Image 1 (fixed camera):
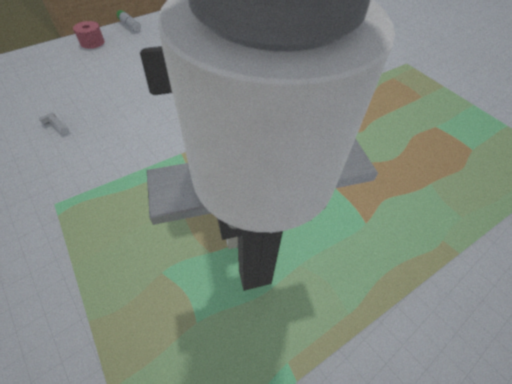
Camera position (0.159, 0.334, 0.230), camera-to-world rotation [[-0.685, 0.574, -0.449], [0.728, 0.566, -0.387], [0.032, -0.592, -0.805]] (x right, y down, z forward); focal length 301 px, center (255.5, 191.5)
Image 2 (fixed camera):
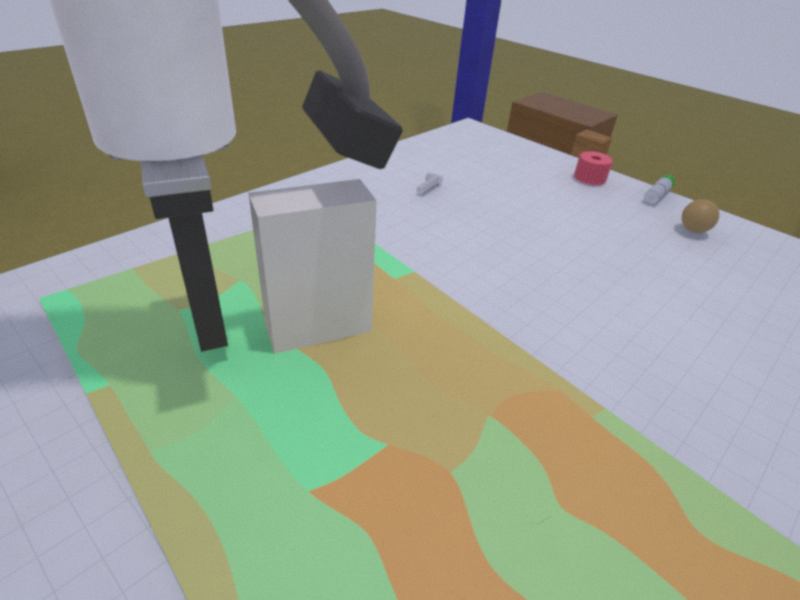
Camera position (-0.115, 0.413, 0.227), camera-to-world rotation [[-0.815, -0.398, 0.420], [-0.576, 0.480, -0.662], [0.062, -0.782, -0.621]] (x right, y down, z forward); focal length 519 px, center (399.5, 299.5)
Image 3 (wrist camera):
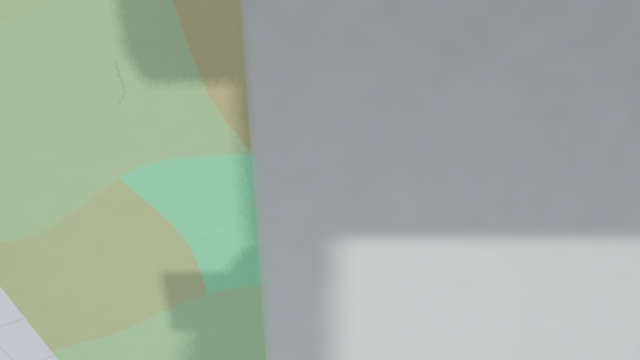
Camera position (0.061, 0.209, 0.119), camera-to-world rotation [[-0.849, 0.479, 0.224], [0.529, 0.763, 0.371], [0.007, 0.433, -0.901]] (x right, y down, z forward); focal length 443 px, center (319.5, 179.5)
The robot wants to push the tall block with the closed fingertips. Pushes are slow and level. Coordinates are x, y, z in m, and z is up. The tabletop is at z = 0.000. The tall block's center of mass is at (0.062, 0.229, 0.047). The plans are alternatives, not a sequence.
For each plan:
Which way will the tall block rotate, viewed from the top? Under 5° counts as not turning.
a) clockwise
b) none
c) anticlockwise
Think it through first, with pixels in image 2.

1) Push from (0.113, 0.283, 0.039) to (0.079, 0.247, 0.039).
Center of mass: (316, 268)
Path: (185, 289) to (274, 283)
The line of the push goes through the center of mass.
That leaves almost no lever to turn it.
Answer: b

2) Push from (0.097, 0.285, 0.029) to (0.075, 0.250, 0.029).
Center of mass: (316, 268)
Path: (203, 316) to (276, 301)
The line of the push goes through the center of mass.
That leaves almost no lever to turn it.
Answer: b
